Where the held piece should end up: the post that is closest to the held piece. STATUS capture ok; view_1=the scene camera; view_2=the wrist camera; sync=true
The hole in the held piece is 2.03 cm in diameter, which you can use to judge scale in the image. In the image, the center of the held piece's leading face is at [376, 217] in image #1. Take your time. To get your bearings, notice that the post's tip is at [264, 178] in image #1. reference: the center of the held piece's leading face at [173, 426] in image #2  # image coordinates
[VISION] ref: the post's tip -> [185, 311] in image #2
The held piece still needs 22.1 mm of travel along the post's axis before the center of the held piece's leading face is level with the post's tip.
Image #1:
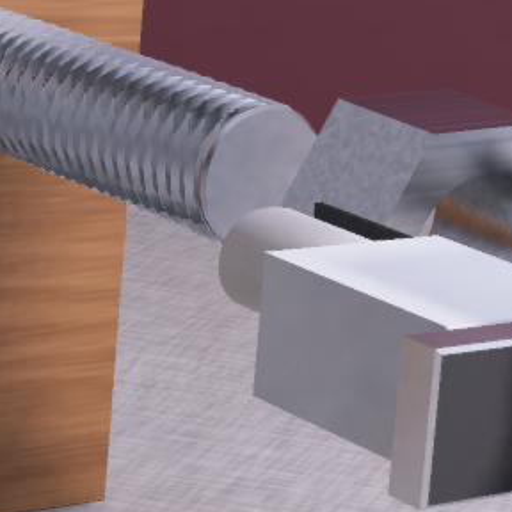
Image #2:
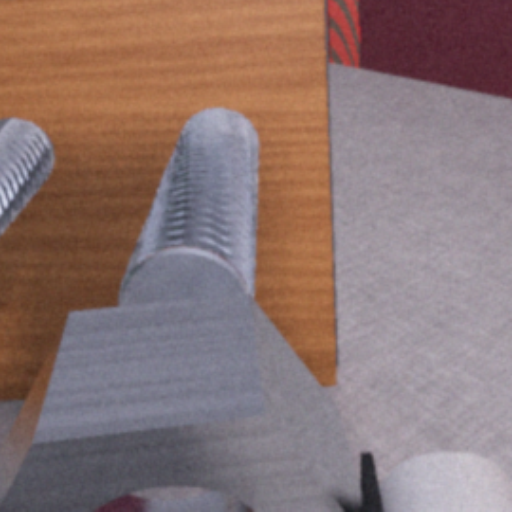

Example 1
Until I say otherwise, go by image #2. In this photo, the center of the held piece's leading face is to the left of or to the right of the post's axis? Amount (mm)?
1 mm right

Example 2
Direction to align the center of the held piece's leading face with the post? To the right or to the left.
left

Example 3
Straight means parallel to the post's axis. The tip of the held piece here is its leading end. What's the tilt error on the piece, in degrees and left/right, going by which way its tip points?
6° left
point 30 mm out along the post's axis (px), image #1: [407, 232]
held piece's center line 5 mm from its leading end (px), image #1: [403, 229]
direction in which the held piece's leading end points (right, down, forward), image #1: [-0.73, -0.24, 0.64]
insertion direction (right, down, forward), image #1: [-0.67, -0.19, 0.72]
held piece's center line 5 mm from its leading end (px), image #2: [172, 464]
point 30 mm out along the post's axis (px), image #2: [149, 485]
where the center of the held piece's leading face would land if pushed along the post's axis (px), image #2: [194, 311]
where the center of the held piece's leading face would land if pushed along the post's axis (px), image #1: [272, 178]
